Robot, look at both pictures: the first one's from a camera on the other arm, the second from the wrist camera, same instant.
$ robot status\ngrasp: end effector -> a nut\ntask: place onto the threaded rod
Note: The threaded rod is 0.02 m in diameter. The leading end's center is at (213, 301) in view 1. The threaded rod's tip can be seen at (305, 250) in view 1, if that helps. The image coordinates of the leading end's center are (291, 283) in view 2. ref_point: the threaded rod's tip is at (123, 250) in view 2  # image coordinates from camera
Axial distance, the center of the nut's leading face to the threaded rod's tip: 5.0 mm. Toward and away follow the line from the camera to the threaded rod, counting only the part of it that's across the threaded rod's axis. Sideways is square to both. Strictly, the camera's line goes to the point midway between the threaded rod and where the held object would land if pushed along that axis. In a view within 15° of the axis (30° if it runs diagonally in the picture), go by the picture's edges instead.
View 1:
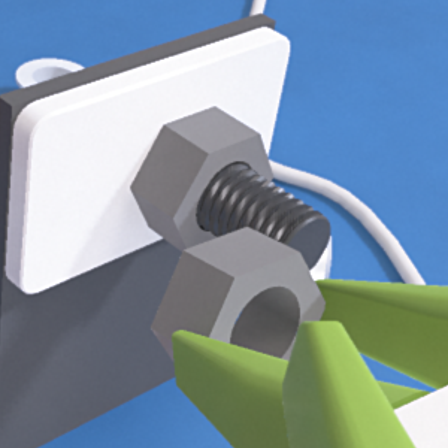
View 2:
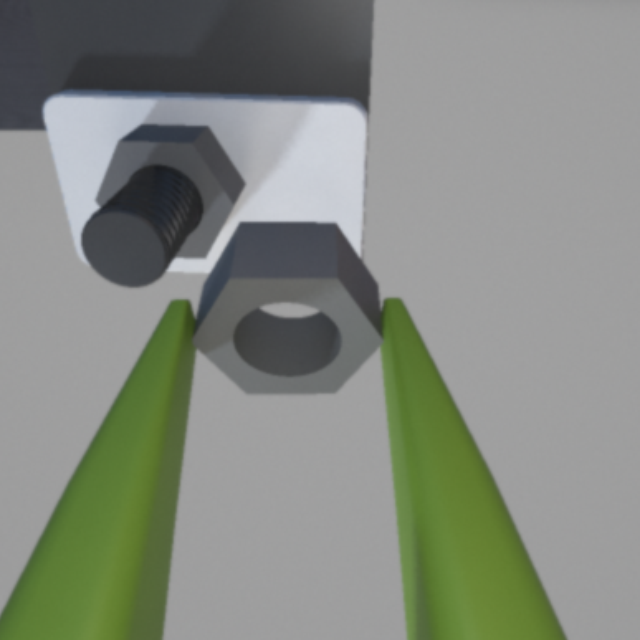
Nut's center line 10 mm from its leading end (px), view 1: (243, 318)
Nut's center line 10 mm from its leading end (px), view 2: (289, 316)
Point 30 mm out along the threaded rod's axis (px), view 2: (59, 327)
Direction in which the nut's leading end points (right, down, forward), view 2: [-0.02, -0.68, 0.73]
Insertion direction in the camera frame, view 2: [0.05, -0.52, 0.85]
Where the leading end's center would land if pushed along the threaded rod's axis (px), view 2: (293, 272)
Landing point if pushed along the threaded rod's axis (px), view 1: (198, 290)

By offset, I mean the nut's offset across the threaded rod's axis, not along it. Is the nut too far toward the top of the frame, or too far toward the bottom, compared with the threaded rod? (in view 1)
Too far toward the bottom

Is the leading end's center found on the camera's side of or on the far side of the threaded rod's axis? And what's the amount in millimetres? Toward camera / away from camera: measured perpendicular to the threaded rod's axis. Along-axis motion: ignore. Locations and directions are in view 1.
30.4 mm to the camera's side

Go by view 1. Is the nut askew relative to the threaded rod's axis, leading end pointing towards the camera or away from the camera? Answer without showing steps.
Away

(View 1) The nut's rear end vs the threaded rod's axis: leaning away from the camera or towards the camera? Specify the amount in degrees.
11 degrees towards

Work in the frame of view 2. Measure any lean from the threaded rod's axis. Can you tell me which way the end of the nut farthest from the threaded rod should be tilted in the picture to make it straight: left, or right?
Left

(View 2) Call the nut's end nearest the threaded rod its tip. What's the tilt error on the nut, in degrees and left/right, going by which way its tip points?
10° left
